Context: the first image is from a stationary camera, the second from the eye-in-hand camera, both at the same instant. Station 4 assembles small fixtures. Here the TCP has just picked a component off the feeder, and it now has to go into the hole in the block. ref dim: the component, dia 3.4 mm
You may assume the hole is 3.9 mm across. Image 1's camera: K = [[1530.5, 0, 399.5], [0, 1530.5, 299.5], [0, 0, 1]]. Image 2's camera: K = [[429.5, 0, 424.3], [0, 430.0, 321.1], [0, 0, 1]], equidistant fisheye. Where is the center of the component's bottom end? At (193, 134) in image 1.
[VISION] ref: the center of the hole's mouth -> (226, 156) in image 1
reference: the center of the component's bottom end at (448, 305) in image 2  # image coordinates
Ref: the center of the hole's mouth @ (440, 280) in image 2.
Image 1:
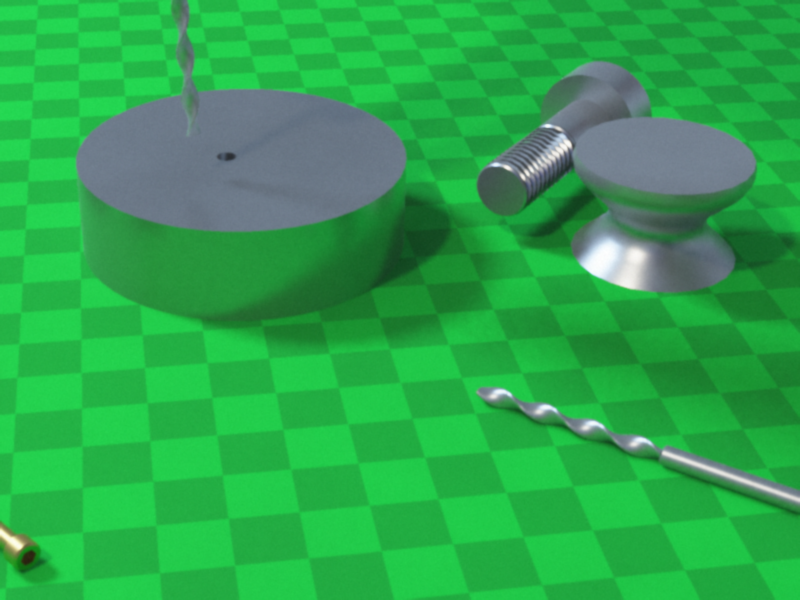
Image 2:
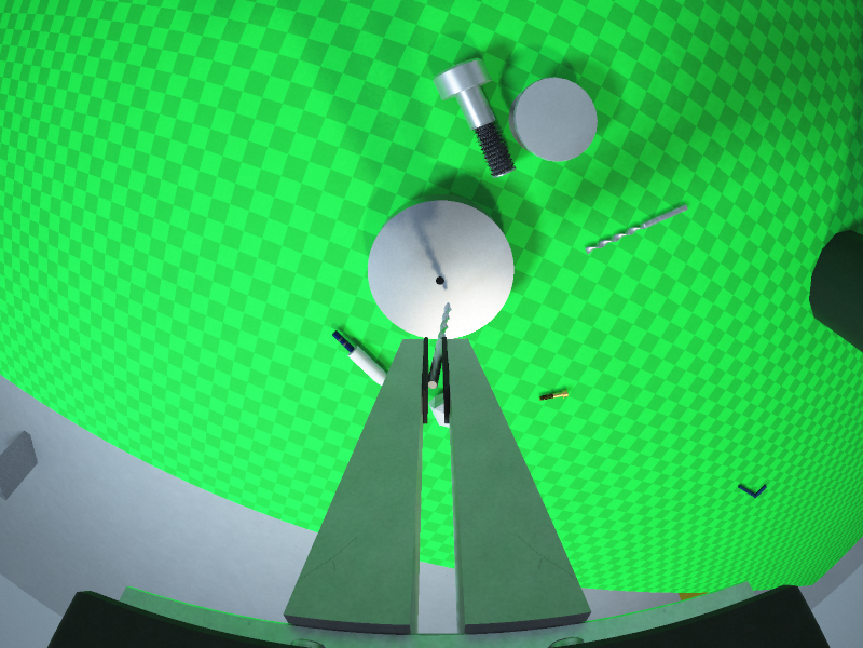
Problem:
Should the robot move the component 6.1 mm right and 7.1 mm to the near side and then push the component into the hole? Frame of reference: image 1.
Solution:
No. That move goes the wrong way. Swing the component's rear end 3° right and 6° to the near side, pivoting on its leading end. Shift the component 6.1 mm right and 7.1 mm to the far side. Then slide it straight in.
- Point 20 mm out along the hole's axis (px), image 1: (223, 61)
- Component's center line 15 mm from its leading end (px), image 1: (185, 57)
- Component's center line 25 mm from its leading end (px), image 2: (443, 331)
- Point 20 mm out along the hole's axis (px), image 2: (440, 297)
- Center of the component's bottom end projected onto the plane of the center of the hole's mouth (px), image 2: (448, 298)
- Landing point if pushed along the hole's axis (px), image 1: (195, 173)
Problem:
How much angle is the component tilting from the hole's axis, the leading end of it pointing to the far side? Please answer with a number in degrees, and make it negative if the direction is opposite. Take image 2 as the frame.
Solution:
0
